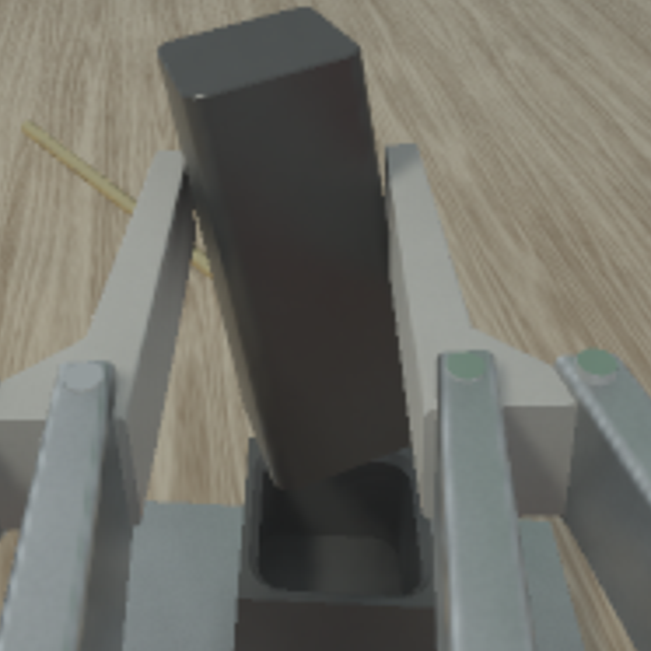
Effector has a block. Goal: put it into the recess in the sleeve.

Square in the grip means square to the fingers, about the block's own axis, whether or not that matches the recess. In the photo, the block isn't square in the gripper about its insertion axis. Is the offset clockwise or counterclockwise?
Counterclockwise
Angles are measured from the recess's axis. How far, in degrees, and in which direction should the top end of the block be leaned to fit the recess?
14° to the right
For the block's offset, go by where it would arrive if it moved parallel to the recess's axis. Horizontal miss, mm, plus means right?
-4.3 mm
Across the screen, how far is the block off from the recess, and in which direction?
4.3 mm to the left
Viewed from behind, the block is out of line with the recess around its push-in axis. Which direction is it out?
Counterclockwise
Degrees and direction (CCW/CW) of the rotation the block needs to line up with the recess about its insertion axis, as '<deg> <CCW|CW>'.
18 CW
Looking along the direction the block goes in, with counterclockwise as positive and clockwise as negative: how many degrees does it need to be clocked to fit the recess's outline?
-18°
